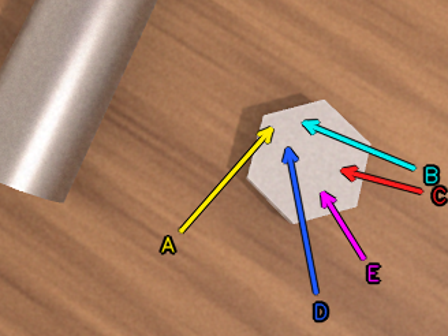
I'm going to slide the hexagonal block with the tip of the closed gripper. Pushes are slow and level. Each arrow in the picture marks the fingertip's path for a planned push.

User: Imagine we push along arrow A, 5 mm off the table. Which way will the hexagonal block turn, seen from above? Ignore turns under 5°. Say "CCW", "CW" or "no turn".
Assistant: CW
